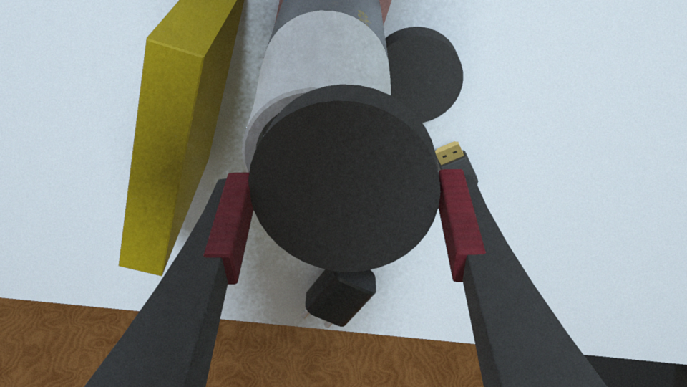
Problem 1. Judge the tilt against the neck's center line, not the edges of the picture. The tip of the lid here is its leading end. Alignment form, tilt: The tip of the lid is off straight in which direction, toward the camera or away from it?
The tip is off straight by 8° away from the camera.
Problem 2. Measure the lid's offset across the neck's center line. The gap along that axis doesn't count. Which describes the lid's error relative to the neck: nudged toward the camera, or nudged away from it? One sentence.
It's nudged toward the camera.
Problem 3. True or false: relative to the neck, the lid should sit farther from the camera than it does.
True
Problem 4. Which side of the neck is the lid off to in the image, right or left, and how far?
Right, 8.2 mm
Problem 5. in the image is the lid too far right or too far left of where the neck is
too far right
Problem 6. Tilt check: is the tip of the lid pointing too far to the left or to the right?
right
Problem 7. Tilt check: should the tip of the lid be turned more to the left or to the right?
left
